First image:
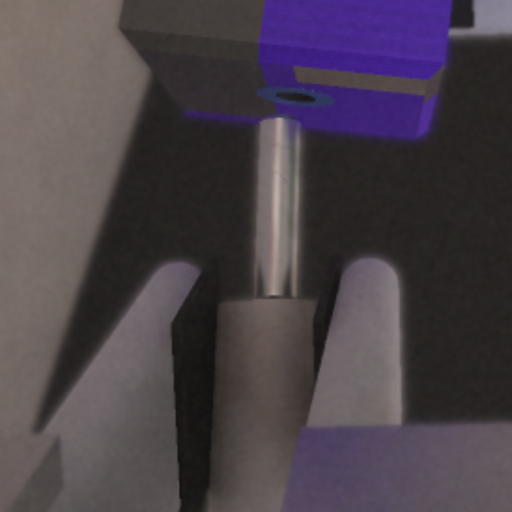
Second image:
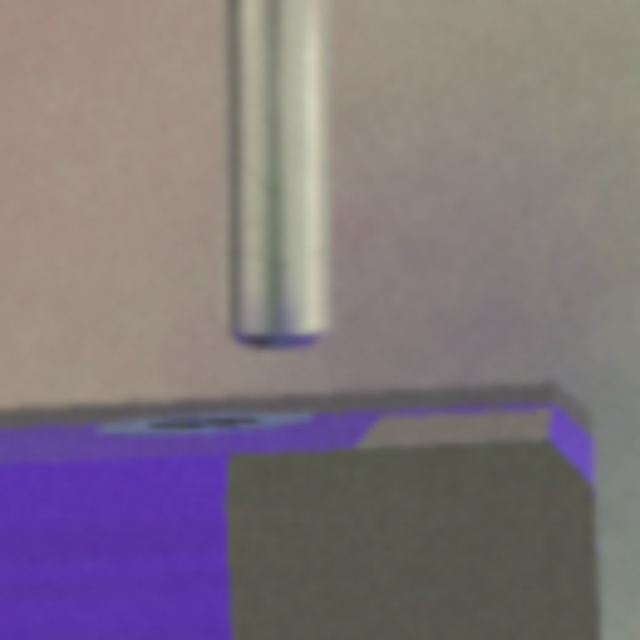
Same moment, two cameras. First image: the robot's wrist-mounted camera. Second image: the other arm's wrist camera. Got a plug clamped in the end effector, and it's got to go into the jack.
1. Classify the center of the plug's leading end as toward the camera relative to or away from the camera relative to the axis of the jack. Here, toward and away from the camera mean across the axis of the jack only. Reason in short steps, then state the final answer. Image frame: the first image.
The first image: tip at (280, 117), jack at (295, 96)
The second image: tip at (276, 342), jack at (203, 424)
Let g be the gap along the axis, d the offset away from the first image's camera, and s the offset to the right in the first image
s ≈ -1.2 mm
In the first image it looks 2.2 mm out along the axis: 0.98 g + 0.21 d = 2.2
In the second image it looks 2.9 mm across the axis (right is positive): -0.97 d - 0.24 s = 2.9
Solving: g = 2.8 mm, d = -2.7 mm
So: toward

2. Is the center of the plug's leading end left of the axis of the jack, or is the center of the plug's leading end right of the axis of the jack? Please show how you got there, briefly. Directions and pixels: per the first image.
Tip at (280, 117), jack at (295, 96)
Gap along the axis ≈ 2.8 mm
Pushed straight in, it lands at (284, 89)
Its miss has a component of 12.3 px left
Scale that way ≈ 9.98 px/mm
Offset = 12.3 / 9.98 = 1.2 mm
So: left

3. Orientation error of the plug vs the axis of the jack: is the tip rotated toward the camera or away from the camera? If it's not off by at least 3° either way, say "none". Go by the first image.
away

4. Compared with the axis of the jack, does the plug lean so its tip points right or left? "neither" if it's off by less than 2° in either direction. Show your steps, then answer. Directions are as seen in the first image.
Tip at (280, 117)
30 mm back along its center line: (270, 442)
If it were straight, that would be at (234, 440)
The difference has a component of 35.9 px right
At about 11.19 px/mm, that's 35.9 / 11.19 = 3.2 mm
Its rear end leans asin(3.2 / 30) = 6° that way, so its tip points left
So: left

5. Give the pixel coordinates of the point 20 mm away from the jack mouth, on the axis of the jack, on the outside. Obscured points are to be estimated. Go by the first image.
(268, 297)

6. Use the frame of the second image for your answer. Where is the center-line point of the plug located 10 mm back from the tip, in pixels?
(275, 75)

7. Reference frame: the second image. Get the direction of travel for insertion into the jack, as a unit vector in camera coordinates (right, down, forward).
[0.05, 1.00, -0.01]

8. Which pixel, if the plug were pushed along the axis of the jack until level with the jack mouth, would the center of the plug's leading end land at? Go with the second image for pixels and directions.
(280, 418)
